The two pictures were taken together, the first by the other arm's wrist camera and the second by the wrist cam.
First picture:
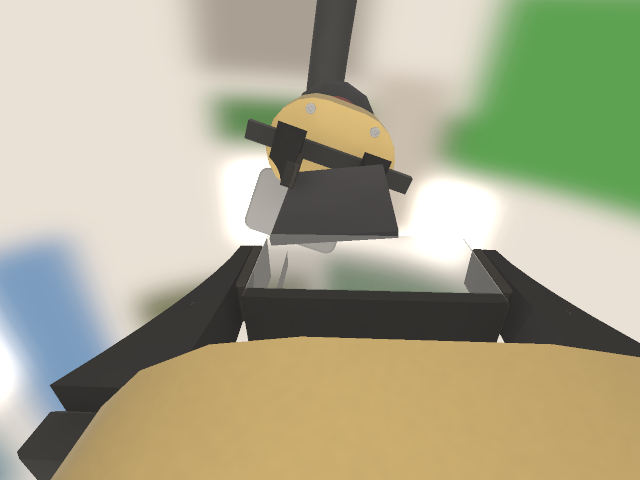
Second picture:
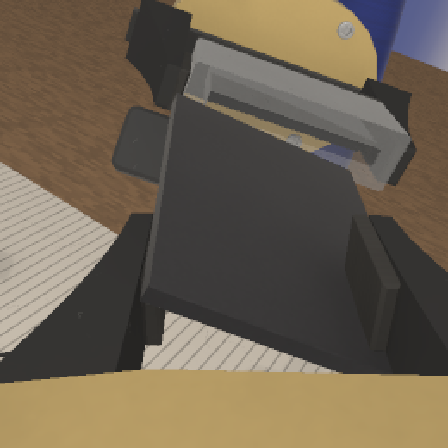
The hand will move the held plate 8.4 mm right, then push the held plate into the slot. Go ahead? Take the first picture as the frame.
Not yet. Tilt the held plate's rear end 5 degrees to the far side, pivoting on its leading end. Turn it 6 degrees counterclockwise, as seen from its rear end. Then make that move, and slide it straight in.
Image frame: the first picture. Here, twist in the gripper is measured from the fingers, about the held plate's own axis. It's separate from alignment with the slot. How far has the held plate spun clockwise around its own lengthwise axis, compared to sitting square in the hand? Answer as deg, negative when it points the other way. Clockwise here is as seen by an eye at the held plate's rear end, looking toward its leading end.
+25
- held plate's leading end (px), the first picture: (332, 238)
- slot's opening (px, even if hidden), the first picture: (363, 259)
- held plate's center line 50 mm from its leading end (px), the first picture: (337, 175)
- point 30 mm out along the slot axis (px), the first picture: (357, 214)
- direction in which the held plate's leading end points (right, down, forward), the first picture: [-0.07, 0.56, -0.83]
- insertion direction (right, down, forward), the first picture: [-0.05, 0.49, -0.87]
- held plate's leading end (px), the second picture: (263, 138)
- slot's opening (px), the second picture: (293, 130)
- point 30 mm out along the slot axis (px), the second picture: (316, 192)
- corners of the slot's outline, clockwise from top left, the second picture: (210, 90), (381, 149), (371, 166), (203, 109)
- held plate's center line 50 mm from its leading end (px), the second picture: (292, 320)
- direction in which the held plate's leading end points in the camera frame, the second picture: [0.03, -0.55, 0.84]
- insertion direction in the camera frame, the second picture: [0.03, -0.47, 0.88]
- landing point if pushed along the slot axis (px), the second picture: (258, 117)
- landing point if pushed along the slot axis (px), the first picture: (331, 259)
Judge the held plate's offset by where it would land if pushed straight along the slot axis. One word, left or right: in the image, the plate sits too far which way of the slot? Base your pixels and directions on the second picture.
left
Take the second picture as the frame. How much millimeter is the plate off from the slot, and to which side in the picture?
6.5 mm to the left
